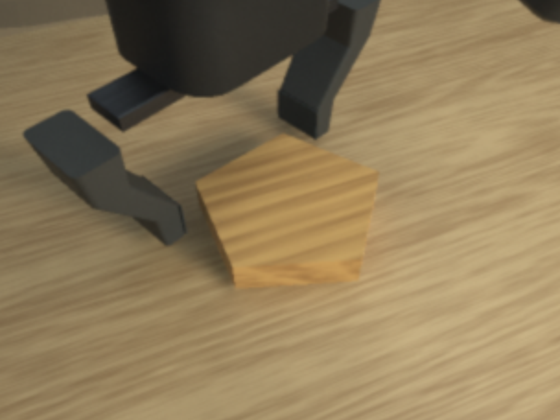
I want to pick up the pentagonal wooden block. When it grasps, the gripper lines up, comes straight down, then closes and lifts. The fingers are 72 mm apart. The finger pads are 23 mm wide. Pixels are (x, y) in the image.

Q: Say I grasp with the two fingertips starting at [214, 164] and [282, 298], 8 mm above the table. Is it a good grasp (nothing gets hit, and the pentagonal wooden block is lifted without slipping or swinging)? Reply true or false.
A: true
